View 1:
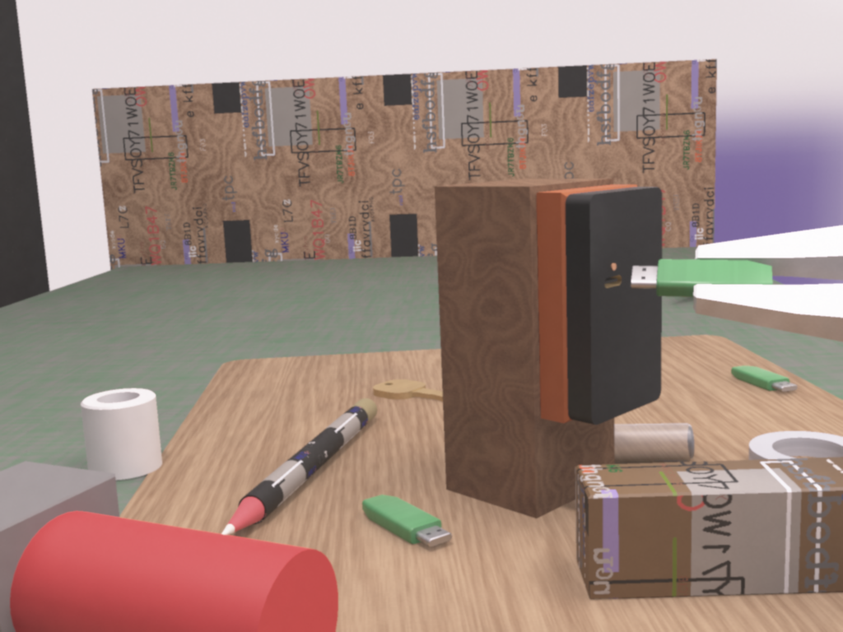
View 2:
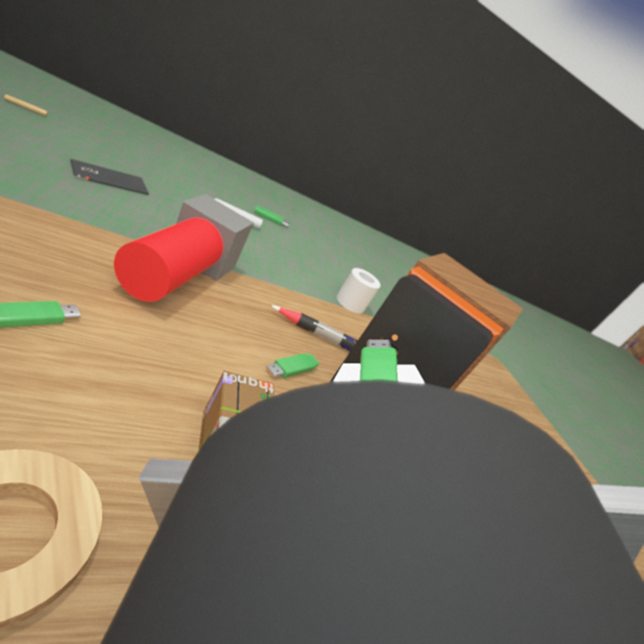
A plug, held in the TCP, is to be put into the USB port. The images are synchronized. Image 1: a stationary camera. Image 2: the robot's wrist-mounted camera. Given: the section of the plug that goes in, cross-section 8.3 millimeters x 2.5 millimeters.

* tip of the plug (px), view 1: (631, 277)
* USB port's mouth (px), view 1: (613, 281)
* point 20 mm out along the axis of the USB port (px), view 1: (676, 287)
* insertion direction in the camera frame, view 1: [-0.70, -0.10, 0.70]
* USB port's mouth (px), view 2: (388, 345)
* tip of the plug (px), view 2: (378, 342)
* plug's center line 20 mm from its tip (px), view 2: (378, 376)
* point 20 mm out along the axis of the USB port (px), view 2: (365, 361)
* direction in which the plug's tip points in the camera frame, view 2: [0.12, -0.49, 0.86]
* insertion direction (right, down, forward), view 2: [0.51, -0.21, 0.83]
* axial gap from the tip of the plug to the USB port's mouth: 7.6 mm
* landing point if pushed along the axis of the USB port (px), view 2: (386, 337)
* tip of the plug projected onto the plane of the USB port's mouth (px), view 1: (608, 275)

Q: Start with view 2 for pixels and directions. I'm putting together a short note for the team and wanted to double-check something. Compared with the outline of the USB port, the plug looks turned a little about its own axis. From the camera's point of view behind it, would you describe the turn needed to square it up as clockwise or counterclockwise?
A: Clockwise

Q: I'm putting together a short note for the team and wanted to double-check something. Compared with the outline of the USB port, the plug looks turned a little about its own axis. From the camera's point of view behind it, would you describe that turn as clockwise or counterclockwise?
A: Counterclockwise

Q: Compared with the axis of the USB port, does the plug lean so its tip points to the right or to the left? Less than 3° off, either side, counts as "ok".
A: left

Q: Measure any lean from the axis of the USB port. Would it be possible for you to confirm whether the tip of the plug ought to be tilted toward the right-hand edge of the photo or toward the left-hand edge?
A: It ought to be tilted toward the right-hand edge.

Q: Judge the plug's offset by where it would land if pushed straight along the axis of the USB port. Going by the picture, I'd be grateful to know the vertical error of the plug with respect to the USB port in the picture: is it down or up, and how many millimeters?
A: Up, 3.1 mm

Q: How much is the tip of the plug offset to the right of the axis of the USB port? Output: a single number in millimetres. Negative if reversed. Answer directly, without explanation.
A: -0.9

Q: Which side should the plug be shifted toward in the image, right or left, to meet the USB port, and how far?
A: Right, 0.9 mm

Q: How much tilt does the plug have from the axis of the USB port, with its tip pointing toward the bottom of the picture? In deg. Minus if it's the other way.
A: -16

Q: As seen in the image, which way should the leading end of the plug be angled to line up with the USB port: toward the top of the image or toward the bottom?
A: bottom

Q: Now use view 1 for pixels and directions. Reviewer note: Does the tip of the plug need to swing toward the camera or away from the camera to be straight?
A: The tip needs to swing 28° away from the camera.

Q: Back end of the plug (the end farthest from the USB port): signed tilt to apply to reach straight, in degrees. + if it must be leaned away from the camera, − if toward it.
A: -28°
